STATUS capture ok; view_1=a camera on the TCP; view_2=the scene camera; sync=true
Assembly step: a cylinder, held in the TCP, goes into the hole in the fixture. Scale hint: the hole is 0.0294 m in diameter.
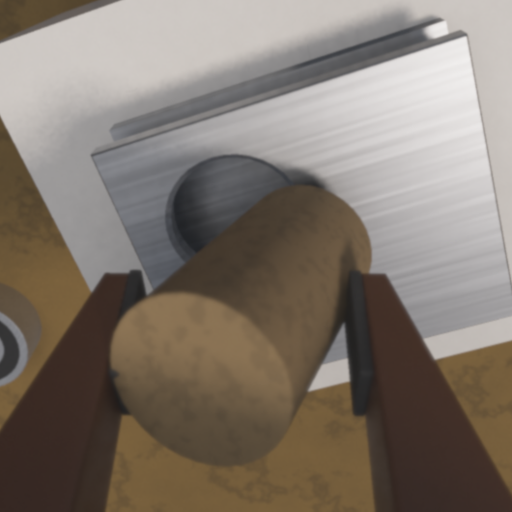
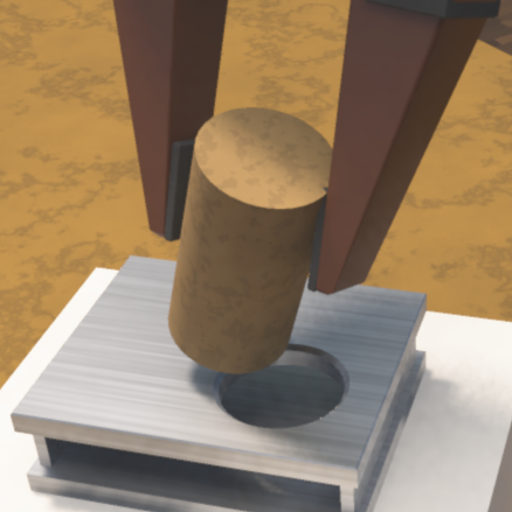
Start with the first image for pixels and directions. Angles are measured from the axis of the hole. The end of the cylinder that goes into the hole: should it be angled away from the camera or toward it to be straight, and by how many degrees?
Toward the camera, 4°
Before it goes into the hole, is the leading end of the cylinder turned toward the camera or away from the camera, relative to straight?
away
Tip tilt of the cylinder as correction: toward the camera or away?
As correction, the tip should be tilted 4° toward the camera.
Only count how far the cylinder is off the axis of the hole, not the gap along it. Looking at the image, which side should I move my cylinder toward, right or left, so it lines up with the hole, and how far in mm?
Left, 15.4 mm
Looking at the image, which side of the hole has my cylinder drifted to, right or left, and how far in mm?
Right, 15.4 mm
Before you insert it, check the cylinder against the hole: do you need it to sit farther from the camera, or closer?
Closer
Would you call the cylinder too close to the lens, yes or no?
No
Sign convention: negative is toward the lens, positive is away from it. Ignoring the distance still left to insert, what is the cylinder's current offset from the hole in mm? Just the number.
1.9
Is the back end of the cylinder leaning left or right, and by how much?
Left, 20°
